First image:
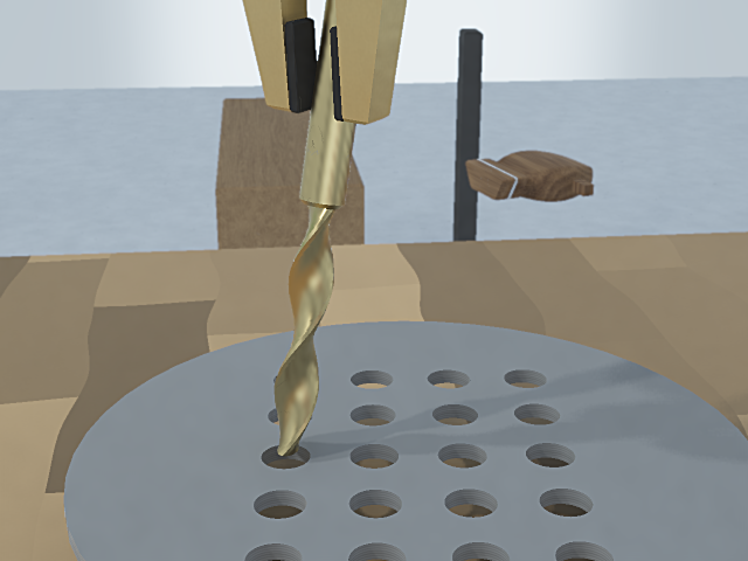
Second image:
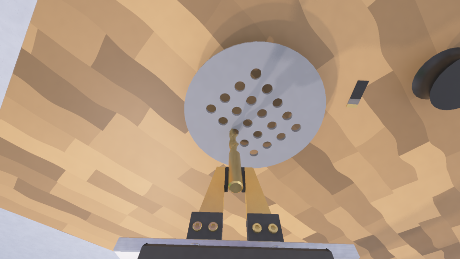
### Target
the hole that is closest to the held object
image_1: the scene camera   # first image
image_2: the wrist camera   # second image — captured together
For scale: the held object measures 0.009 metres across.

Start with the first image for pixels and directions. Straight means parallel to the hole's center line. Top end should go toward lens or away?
toward

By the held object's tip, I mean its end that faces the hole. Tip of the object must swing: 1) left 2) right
2

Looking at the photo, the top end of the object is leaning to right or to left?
right

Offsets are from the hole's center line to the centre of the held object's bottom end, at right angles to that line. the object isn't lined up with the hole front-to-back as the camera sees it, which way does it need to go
forward, toward the camera

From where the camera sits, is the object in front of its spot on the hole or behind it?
behind

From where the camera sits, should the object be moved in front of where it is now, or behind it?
in front
